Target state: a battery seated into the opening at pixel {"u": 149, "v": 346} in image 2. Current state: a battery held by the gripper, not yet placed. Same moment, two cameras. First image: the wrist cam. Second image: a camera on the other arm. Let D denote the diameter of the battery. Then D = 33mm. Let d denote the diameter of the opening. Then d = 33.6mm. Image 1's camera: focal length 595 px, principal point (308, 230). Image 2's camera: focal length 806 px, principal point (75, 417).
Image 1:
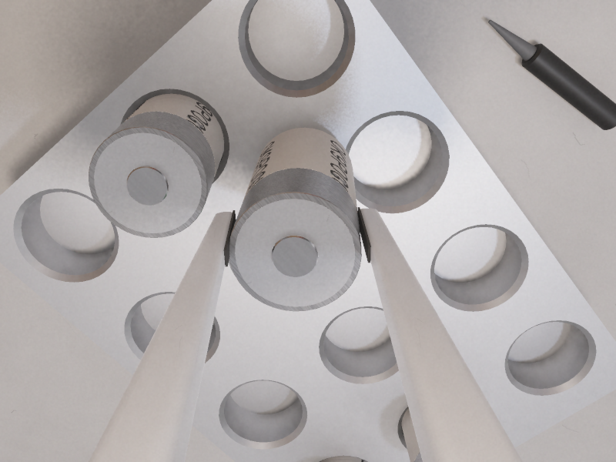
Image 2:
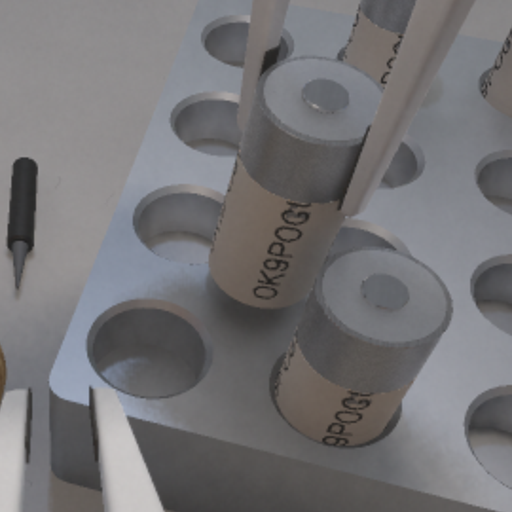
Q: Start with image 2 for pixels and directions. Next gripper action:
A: Swing the battery's back end 2.7° left and 2.3° farther from the camera, pivoting on its leading end. Shift the battery 27.1 mm left and 34.3 mm closer to the camera. Then slide it straight in.
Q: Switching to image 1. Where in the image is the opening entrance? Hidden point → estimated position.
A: (296, 38)
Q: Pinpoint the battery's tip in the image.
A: (304, 174)
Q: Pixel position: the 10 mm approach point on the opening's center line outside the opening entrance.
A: (297, 42)
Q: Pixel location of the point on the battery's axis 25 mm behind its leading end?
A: (301, 201)
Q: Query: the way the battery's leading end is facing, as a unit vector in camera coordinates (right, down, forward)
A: [0.03, -0.41, 0.91]
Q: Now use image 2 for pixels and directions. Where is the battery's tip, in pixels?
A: (261, 266)
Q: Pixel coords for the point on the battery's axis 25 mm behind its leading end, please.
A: (283, 207)
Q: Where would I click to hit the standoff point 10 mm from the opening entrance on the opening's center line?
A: (153, 324)
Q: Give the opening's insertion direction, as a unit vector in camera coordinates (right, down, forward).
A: [-0.02, 0.55, 0.84]
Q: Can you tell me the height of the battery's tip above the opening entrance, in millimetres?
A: 6.7
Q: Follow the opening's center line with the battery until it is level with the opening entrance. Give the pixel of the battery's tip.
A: (256, 281)
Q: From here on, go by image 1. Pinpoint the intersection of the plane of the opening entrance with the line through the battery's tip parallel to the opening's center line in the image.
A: (304, 168)
